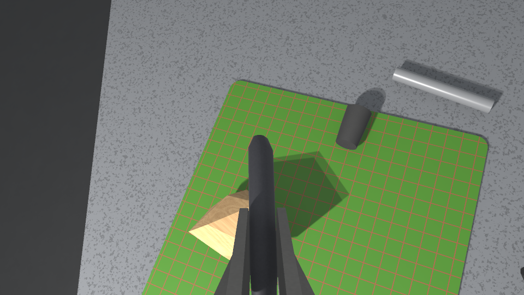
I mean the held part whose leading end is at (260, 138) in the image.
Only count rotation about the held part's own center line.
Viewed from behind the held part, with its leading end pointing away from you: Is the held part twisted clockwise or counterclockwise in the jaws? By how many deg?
27.3° counterclockwise
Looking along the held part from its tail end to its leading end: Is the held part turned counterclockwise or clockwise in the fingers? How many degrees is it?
27.3° counterclockwise
